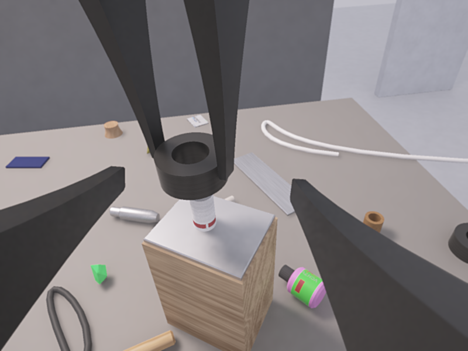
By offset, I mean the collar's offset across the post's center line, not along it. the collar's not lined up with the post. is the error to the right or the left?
to the left
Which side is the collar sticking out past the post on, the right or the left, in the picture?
left
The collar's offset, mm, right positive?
-2.2 mm
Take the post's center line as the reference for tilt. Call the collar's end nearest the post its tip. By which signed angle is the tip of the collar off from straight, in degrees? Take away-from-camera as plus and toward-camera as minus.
+2°
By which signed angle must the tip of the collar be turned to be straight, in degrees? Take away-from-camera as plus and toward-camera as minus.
-2°
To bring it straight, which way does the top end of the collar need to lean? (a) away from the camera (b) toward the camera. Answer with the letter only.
a
